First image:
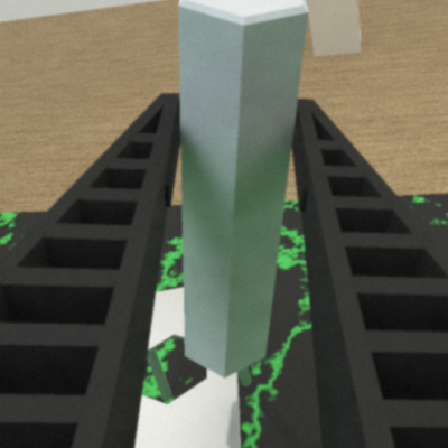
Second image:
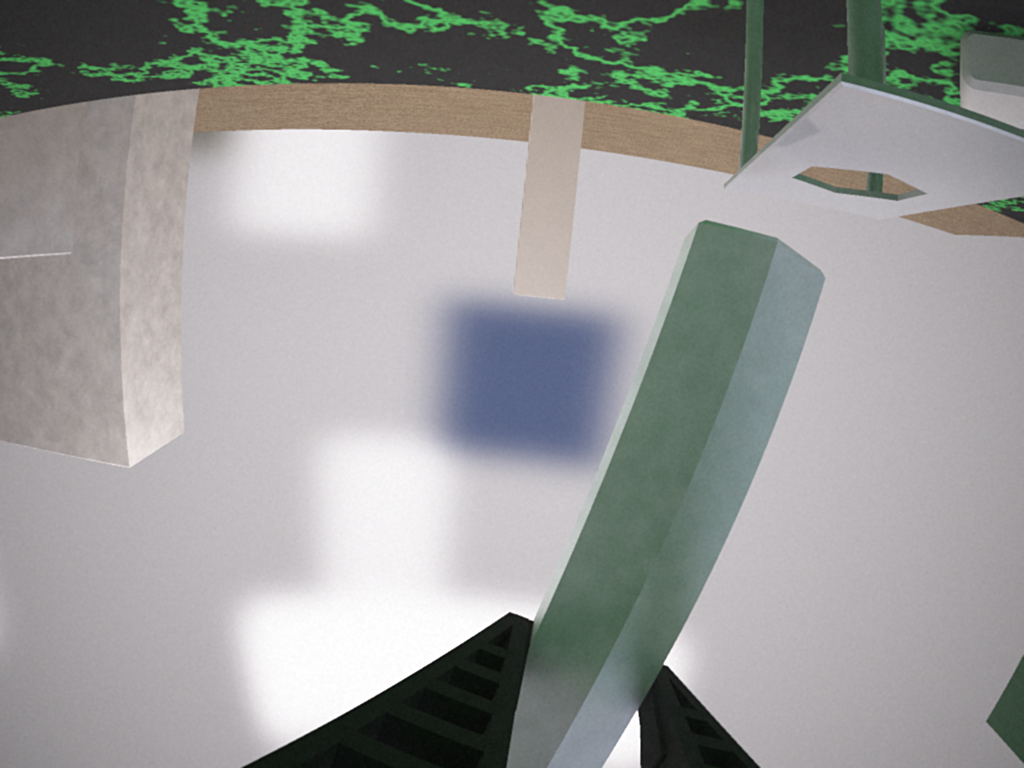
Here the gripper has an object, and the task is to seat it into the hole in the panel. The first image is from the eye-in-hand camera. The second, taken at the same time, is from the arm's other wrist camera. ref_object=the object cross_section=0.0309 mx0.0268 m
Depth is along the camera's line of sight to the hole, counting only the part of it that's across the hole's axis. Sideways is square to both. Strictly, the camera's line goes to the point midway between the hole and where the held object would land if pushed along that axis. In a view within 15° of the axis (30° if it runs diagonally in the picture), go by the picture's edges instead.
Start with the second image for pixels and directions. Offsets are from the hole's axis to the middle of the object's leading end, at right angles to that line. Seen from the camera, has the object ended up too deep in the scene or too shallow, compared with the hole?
Too shallow

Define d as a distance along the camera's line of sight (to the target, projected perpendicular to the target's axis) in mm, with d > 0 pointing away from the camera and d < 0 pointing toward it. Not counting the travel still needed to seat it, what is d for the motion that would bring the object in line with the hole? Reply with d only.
16.2

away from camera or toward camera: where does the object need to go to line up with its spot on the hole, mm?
away from camera, 16.2 mm

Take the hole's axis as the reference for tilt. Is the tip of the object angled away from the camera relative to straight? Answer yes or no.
yes

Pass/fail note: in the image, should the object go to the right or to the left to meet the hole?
To the right

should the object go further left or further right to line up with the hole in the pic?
further right

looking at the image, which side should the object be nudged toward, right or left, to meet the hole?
right

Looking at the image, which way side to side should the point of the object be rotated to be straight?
Left

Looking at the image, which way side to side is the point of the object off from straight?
Right

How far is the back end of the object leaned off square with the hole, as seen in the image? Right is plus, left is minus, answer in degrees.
-9.6°
